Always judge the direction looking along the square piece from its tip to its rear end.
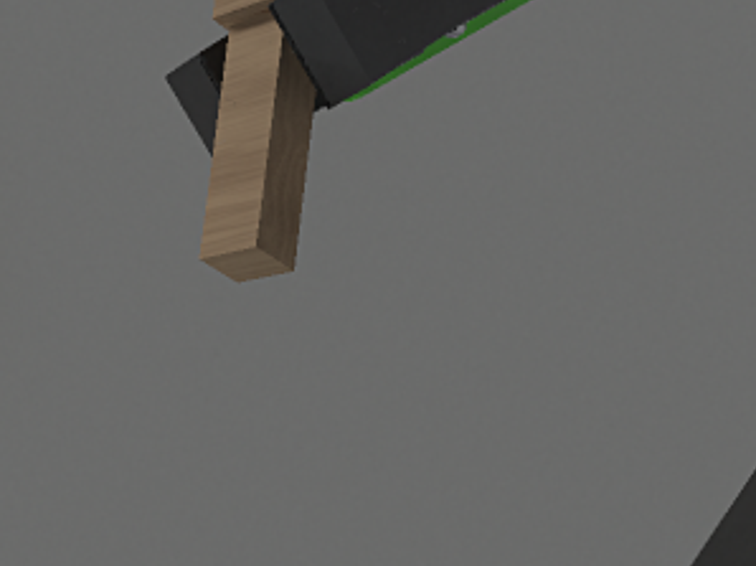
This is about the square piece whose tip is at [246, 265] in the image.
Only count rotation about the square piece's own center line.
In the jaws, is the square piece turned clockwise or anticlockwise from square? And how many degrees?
Clockwise, 16°
